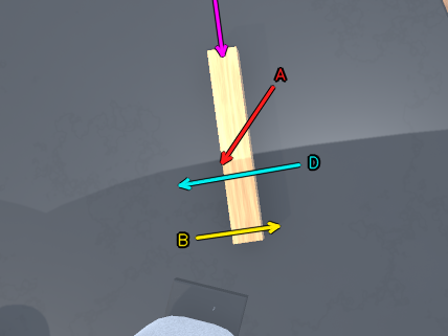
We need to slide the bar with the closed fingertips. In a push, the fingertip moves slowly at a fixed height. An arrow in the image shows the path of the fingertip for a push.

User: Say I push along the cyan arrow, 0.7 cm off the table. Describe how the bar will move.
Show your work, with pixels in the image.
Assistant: The push goes from (299, 164) to (180, 185).
In the image, it goes mostly left.
The center of mass is at (236, 145).
The push's line passes below the center of mass.
Pushing left, below the center of mass, turns it clockwise.
Answer: It slides, and turns clockwise by about 45° (seen from above).
